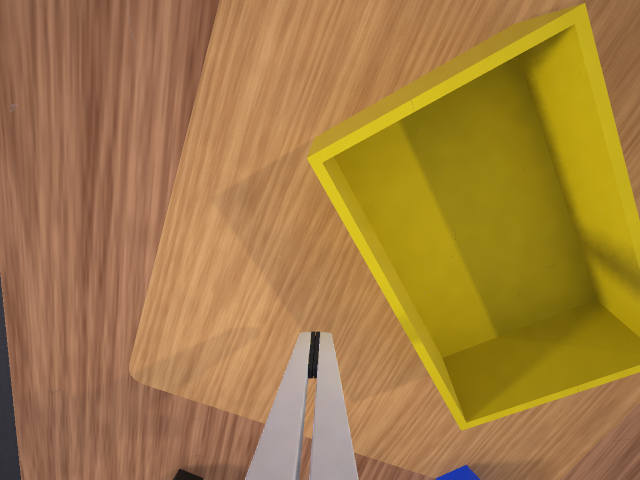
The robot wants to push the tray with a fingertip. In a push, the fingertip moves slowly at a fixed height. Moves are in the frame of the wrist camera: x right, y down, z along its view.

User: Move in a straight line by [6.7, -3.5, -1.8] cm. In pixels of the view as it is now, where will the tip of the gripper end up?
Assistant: [477, 263]

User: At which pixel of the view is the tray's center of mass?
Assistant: [480, 237]

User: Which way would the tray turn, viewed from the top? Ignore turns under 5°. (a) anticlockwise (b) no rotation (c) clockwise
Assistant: b

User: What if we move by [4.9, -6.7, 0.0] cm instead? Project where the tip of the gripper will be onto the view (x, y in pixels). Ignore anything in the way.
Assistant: [422, 191]

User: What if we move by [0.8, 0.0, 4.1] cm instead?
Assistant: [330, 317]
